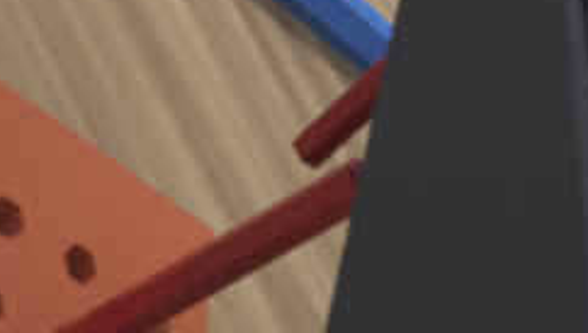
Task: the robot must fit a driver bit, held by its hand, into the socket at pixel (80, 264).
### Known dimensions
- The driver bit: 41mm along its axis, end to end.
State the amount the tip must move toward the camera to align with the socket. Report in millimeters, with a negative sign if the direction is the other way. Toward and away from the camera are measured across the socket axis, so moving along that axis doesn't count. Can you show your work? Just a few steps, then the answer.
Tip at (305, 153), socket at (80, 264)
Gap along the axis ≈ 23.5 mm
Pushed straight in, it lands at (135, 254)
Its miss has a component of 53.9 px away from the camera
Scale that way ≈ 6.56 px/mm
Offset = 53.9 / 6.56 = 8.2 mm
Answer: 8.2
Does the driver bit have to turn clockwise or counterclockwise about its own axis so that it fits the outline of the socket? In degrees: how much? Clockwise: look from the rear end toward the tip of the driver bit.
counterclockwise, 2°
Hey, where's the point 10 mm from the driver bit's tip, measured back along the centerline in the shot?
(372, 91)
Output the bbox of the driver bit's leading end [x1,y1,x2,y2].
[290, 137, 320, 170]
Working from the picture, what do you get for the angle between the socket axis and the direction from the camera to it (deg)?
50°
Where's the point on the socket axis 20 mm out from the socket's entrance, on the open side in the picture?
(231, 174)
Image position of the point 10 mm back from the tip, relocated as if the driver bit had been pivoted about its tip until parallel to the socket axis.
(383, 107)
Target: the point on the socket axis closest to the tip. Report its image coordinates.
(258, 158)
